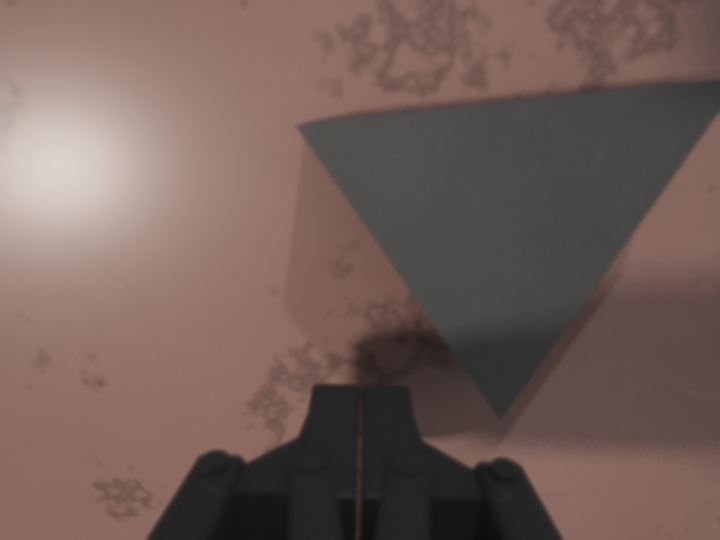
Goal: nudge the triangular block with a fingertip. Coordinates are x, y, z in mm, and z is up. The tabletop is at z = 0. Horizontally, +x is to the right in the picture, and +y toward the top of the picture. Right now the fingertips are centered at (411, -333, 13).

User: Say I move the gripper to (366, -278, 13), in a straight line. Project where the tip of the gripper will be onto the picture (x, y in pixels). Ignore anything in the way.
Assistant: (106, 167)

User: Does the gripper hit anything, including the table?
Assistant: No.
